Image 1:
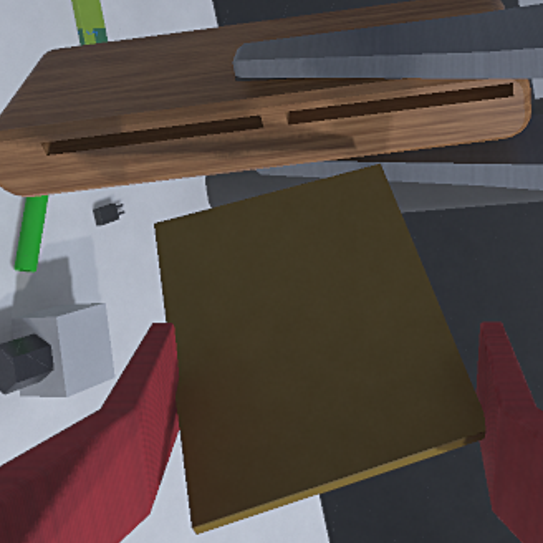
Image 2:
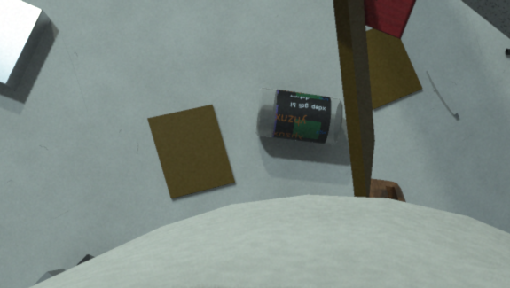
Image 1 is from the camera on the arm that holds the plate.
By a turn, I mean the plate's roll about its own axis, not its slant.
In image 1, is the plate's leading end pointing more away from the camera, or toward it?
Away

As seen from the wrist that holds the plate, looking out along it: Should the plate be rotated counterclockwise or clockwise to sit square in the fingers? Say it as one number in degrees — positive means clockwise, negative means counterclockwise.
+4
